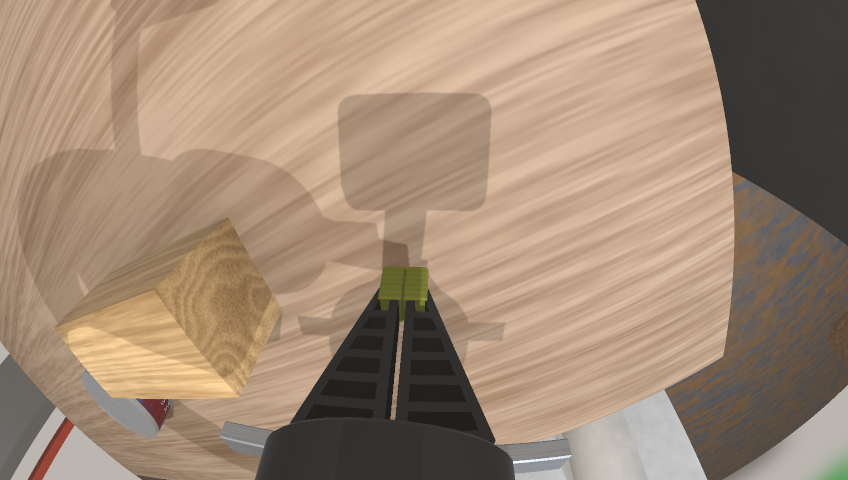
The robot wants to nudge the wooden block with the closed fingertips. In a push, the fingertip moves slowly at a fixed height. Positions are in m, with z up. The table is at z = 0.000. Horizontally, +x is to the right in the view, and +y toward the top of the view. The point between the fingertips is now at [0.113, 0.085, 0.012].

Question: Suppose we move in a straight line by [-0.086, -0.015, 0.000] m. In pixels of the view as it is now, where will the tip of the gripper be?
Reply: [235, 297]

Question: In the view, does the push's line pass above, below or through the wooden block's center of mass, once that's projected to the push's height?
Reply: Through it

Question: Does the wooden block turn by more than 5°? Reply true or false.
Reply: false

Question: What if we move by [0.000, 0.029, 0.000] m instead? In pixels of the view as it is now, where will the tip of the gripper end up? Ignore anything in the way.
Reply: [404, 216]

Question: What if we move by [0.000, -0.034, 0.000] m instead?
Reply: [408, 337]
